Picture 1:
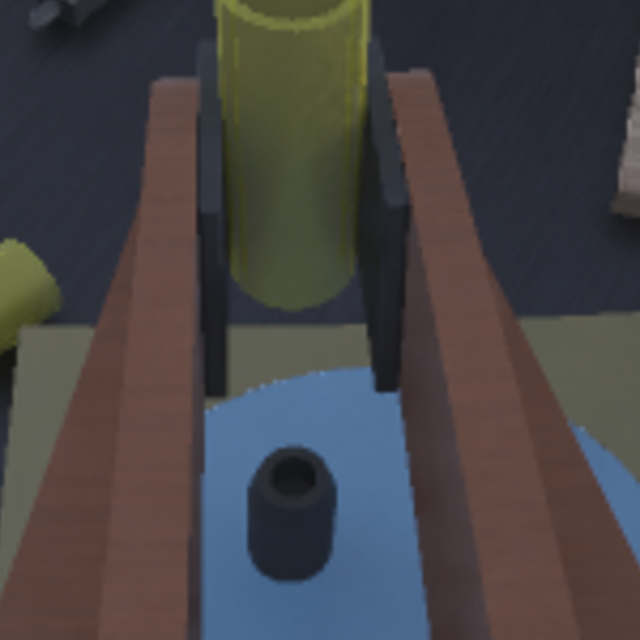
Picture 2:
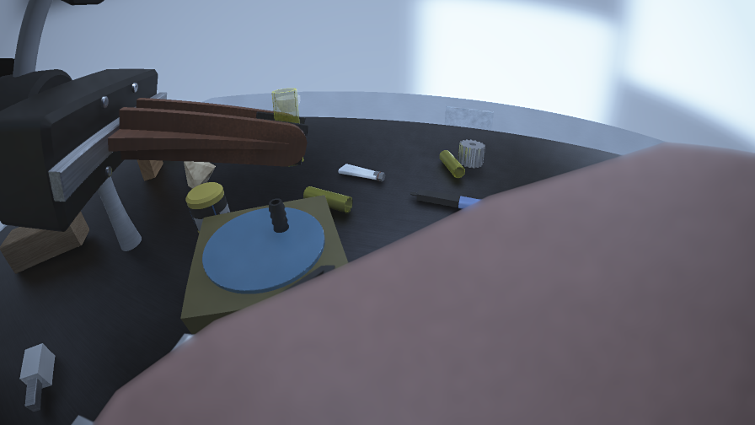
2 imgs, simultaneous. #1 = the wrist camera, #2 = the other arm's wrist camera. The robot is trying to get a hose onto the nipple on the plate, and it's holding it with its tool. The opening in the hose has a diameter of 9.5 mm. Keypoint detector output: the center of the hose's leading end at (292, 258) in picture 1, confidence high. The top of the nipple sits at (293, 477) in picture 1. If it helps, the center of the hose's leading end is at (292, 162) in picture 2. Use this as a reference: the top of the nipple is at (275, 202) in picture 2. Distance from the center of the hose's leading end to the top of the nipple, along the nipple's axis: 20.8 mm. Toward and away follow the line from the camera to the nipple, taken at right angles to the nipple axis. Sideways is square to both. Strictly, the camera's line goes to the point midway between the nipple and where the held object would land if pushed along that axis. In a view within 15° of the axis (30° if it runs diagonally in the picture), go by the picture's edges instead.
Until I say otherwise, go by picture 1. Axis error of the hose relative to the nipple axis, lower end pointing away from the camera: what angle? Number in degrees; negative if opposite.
-1
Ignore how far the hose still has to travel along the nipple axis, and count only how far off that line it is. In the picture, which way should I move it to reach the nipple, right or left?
right
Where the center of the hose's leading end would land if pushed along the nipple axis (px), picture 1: (289, 371)
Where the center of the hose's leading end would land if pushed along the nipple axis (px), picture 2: (297, 197)
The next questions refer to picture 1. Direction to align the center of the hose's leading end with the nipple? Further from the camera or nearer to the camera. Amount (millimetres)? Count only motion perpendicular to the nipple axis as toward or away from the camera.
12 mm nearer
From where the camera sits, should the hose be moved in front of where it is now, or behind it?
in front
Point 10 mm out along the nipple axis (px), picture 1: (295, 430)
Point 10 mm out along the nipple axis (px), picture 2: (271, 185)
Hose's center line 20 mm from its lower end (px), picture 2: (287, 123)
